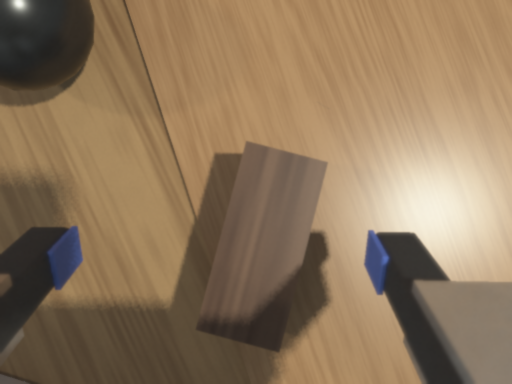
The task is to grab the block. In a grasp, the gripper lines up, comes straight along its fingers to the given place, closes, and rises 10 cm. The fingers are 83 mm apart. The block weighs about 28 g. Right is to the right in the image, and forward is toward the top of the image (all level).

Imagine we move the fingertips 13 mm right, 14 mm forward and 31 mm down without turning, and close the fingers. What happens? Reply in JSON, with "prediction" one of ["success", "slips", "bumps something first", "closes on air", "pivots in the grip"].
{"prediction": "success"}

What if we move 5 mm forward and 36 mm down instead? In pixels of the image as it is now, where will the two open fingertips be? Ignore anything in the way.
(121, 224) and (341, 228)

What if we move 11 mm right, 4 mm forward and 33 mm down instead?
(149, 226) and (372, 230)

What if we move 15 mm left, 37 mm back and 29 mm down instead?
(69, 341) and (303, 345)

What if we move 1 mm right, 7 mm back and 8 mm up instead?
(70, 270) and (376, 274)

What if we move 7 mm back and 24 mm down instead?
(109, 260) and (348, 264)
